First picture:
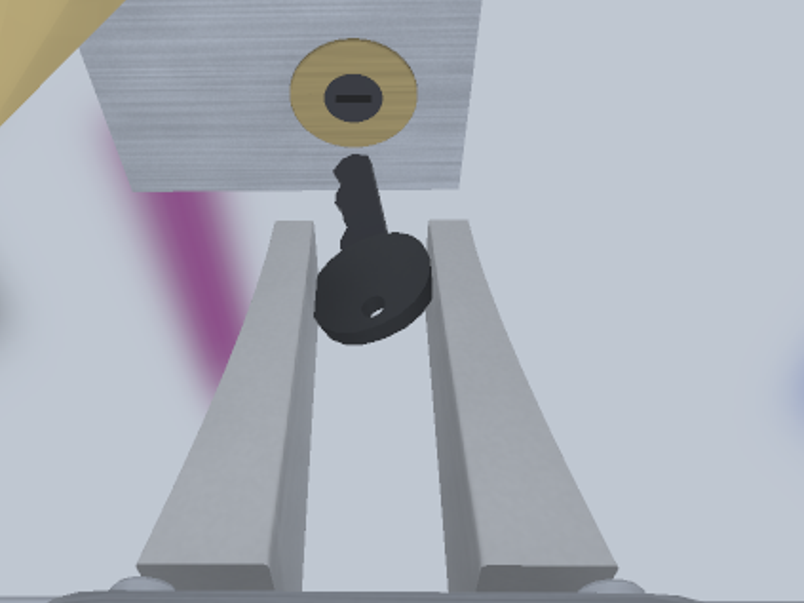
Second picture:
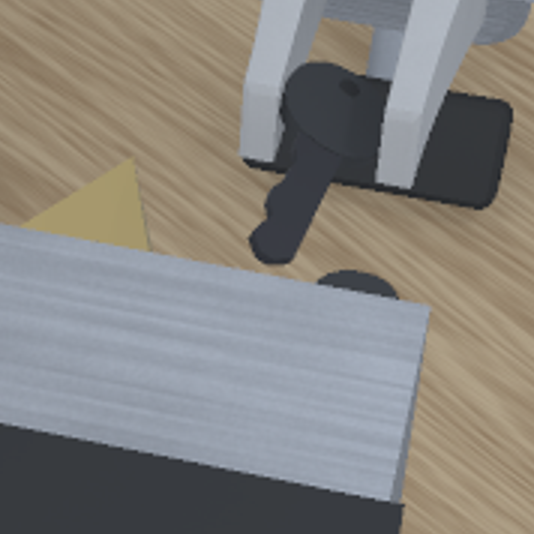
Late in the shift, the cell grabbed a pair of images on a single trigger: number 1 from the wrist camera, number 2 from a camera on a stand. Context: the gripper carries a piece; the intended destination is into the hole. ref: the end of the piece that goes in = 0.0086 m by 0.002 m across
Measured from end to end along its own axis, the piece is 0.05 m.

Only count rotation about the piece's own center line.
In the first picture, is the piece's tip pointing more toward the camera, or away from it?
away

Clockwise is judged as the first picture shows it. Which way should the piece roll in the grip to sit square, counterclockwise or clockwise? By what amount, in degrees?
clockwise, 23°
